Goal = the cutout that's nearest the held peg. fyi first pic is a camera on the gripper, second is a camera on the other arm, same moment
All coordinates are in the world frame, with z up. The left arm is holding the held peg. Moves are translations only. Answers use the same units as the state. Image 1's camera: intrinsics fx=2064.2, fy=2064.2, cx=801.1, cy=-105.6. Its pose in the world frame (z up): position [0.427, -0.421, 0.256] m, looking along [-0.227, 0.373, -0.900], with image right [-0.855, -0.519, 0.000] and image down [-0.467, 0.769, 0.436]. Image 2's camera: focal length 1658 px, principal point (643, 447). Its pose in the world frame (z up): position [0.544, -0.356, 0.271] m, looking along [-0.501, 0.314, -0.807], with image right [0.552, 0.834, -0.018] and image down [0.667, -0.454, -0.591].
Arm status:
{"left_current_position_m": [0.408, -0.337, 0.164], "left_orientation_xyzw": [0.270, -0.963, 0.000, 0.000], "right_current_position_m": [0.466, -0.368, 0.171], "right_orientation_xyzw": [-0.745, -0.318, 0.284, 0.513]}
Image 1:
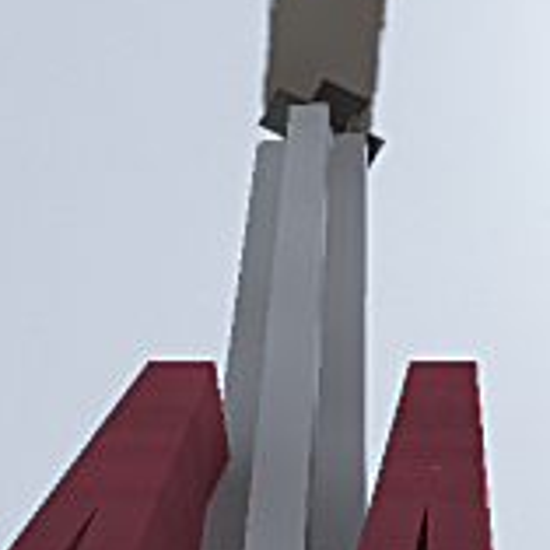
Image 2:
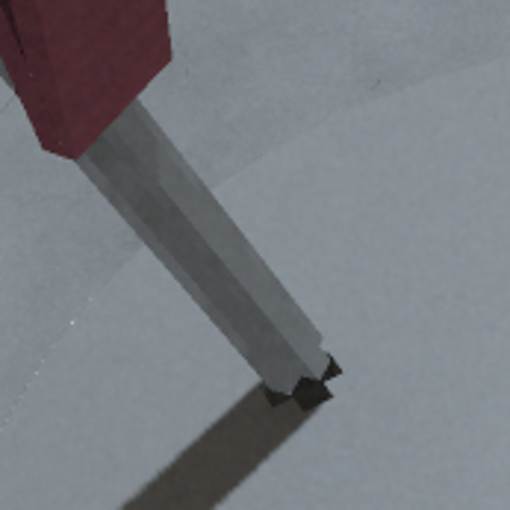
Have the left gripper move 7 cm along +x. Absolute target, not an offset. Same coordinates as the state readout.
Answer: [0.478, -0.337, 0.164]
